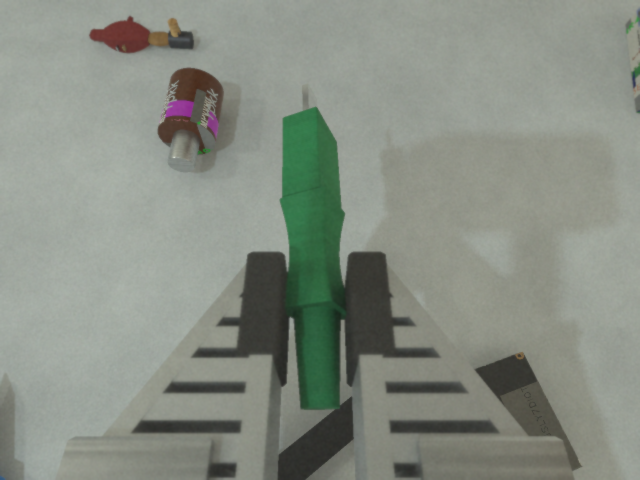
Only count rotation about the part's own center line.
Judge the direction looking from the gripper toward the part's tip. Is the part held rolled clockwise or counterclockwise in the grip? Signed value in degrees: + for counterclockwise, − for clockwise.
22
